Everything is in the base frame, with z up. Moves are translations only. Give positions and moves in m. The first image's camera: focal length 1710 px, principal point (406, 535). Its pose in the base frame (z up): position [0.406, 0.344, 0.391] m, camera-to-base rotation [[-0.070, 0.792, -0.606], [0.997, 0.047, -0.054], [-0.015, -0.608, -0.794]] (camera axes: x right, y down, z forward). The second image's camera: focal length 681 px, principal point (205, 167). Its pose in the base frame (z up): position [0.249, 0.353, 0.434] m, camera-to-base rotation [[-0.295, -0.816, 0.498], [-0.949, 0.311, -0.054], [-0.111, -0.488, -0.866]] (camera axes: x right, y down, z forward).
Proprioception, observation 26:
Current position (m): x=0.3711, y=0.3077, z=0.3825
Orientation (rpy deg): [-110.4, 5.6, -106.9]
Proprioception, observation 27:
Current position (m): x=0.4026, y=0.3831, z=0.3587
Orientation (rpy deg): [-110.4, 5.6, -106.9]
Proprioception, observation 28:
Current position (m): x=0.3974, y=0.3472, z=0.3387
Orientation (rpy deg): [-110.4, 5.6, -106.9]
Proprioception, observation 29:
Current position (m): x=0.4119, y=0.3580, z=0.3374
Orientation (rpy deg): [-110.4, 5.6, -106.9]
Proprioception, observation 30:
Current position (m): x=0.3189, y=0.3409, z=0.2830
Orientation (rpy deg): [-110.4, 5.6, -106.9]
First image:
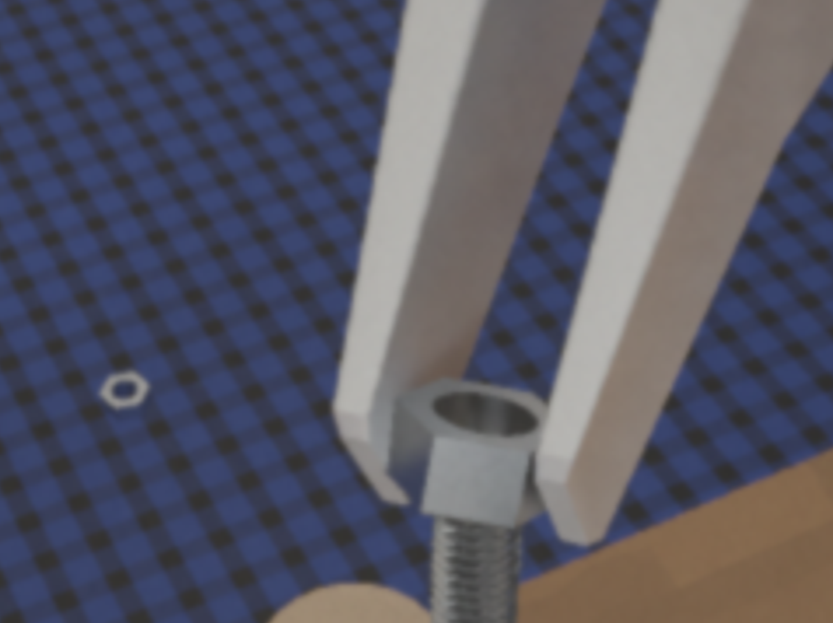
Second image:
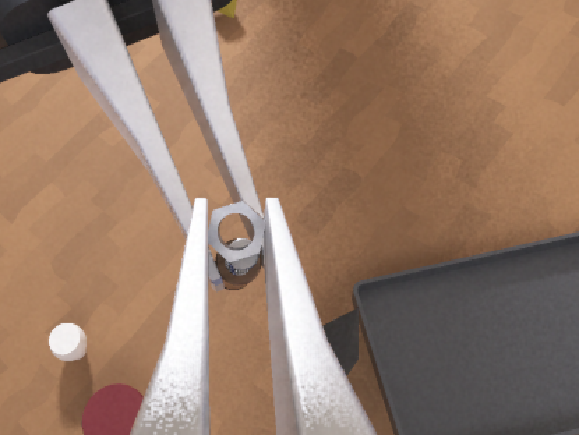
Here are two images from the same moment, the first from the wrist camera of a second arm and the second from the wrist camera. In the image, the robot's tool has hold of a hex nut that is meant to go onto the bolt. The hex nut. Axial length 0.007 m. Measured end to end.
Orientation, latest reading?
[-110.4, 5.6, -106.9]

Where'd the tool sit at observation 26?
x=0.3711, y=0.3077, z=0.3825

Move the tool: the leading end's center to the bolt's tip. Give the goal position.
x=0.3138, y=0.3415, z=0.2797
